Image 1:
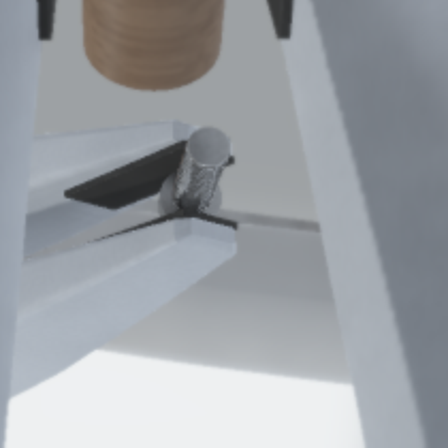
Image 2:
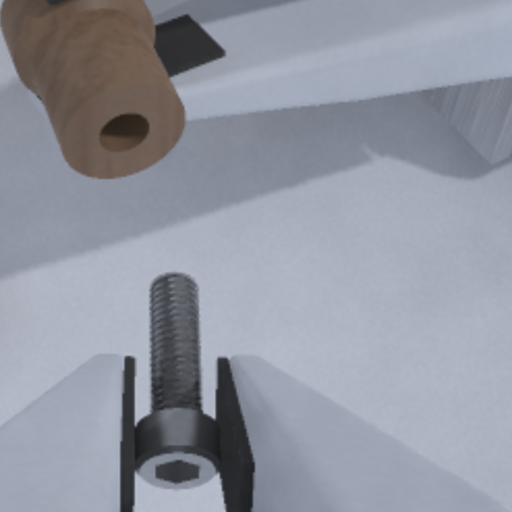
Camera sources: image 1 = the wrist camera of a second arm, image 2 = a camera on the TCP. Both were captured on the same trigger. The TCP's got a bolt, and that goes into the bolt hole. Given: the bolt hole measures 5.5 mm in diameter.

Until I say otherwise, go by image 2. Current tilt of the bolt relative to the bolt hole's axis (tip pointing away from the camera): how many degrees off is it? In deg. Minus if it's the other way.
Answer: 8

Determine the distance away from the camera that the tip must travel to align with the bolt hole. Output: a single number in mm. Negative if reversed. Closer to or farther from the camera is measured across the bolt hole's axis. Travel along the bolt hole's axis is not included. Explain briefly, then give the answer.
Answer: Image 2: tip at (173, 286), bolt hole at (124, 132)
Image 1: tip at (209, 146), bolt hole at (152, 41)
Let g be the gap along the axis, d the offset away from image 2's camera, and s the offset to the right in image 2
s ≈ -1.6 mm
In image 2 it looks 16.0 mm out along the axis: 0.74 g + 0.68 d + 0.01 s = 16.0
In image 1 it looks 6.6 mm across the axis (right is positive): 0.97 d - 0.23 s = 6.6
Solving: g = 15.7 mm, d = 6.4 mm
=> -6.4

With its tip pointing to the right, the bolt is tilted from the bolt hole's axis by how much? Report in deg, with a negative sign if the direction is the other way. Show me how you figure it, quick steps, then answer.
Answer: Tip at (173, 286)
20 mm back along its center line: (177, 461)
If it were straight, that would be at (245, 457)
The difference has a component of 63.1 px to the left
At about 11.09 px/mm, that's 63.1 / 11.09 = 5.7 mm
Its rear end leans asin(5.7 / 20) = 17° that way, so its tip points to the right
=> 17
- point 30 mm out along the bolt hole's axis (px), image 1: (146, 220)
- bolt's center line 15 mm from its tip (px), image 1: (192, 192)
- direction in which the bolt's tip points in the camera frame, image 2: [0.01, -0.85, 0.53]
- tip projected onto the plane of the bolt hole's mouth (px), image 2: (126, 175)
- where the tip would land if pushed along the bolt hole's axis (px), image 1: (218, 42)
